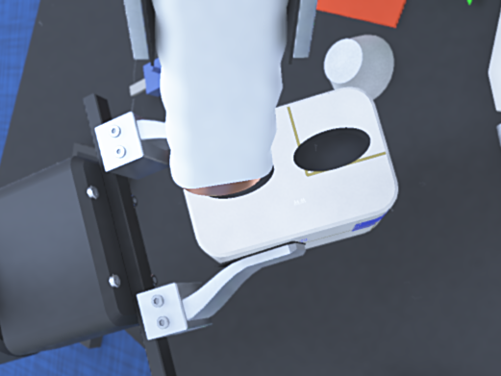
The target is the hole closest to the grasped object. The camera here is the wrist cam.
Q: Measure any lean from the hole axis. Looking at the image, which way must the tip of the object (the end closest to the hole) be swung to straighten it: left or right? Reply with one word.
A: right

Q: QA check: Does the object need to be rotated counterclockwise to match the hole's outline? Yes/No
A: Yes

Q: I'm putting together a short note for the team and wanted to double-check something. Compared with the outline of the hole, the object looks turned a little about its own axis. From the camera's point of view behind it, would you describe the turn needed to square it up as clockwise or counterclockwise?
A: Counterclockwise

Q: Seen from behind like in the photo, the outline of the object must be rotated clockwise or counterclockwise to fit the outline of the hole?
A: counterclockwise

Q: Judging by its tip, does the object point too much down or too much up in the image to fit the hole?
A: down

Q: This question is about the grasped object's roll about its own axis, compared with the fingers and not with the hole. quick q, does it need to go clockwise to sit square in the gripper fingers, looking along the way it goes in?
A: yes

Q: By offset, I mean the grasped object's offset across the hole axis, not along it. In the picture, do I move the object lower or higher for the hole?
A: Move it higher in the picture.

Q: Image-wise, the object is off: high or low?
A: Low

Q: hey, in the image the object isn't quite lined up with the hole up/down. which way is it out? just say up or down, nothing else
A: down

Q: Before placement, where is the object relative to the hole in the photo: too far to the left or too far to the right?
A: It's too far to the left.
